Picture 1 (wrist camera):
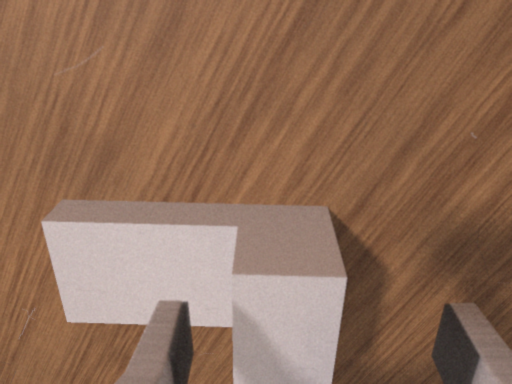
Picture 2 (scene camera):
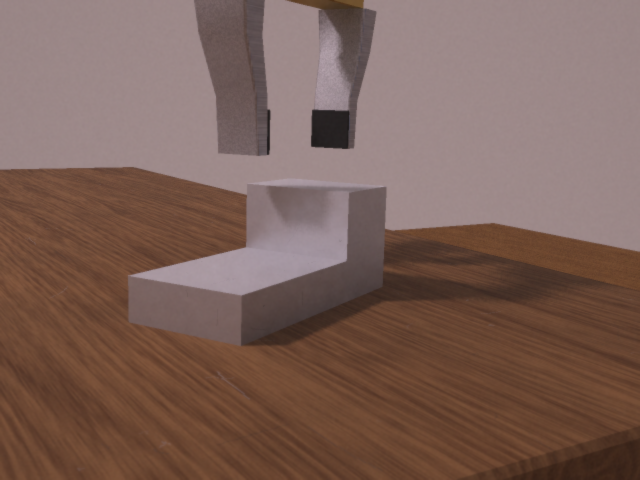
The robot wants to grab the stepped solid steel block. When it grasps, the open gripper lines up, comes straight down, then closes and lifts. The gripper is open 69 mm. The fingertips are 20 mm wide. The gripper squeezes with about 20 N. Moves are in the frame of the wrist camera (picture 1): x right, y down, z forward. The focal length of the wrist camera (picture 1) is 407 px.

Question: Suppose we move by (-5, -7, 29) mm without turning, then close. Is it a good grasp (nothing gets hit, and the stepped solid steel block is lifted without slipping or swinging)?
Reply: Yes.
